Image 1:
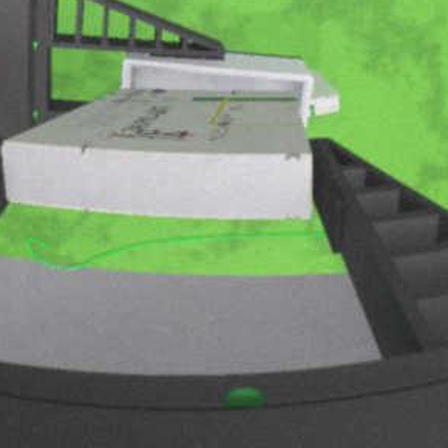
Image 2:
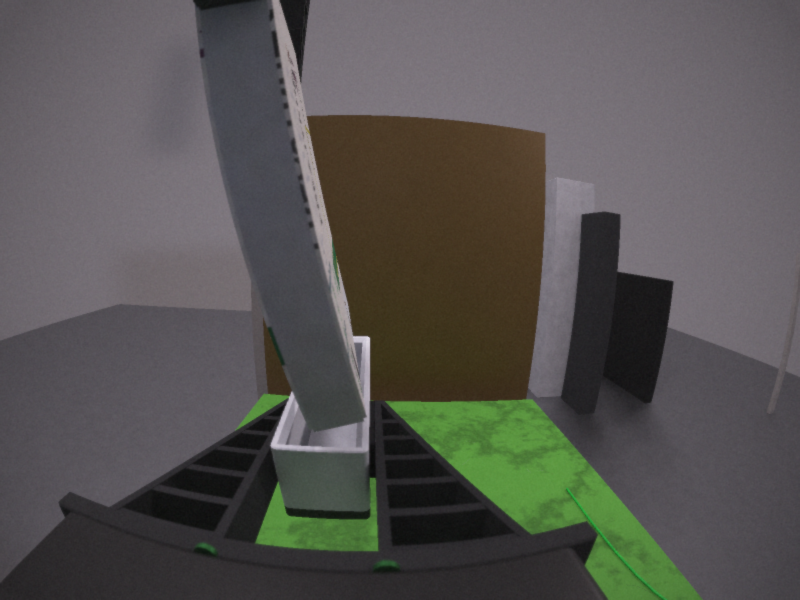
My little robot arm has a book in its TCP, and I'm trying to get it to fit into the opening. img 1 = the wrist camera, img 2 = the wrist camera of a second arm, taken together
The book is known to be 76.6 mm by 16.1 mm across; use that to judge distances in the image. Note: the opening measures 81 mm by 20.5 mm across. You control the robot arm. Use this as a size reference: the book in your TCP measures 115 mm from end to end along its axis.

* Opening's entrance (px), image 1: (216, 96)
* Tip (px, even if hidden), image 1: (207, 107)
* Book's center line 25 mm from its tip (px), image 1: (200, 117)
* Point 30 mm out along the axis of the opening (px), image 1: (218, 122)
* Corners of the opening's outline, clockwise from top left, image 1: (130, 67), (305, 82), (299, 122), (128, 108)
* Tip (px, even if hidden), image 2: (333, 354)
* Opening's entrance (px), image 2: (333, 377)
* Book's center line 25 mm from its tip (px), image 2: (315, 291)
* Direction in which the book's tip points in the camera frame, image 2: [0.16, 0.90, 0.41]
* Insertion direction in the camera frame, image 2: [-0.04, 0.97, 0.26]
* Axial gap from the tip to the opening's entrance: 11.5 mm
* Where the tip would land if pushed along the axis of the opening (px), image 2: (335, 382)
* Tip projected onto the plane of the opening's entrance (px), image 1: (207, 98)

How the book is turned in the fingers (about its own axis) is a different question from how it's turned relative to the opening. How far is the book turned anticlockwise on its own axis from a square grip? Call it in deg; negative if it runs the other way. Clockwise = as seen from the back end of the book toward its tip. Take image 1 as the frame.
-0.7

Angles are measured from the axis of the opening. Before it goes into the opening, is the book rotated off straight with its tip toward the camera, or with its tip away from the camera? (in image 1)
It's rotated with its tip away from the camera.

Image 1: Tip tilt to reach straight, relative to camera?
13.1° toward the camera.

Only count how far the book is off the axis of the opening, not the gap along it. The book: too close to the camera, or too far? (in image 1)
Too far

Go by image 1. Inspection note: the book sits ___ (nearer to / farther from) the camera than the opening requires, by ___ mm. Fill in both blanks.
Farther from, 0.6 mm

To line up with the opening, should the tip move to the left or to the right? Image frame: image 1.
Right

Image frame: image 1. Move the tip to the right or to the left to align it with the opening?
Right

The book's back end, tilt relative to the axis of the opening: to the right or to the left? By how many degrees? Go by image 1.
7.1° left

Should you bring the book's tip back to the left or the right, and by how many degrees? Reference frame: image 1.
The left, 7.1°

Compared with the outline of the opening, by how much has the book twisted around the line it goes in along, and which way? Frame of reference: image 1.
Anticlockwise, 6.6°.

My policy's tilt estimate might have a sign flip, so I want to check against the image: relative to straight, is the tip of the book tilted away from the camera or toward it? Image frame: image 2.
The tip is tilted away from the camera.

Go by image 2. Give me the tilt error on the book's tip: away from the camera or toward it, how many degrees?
Away from the camera, 7.3°
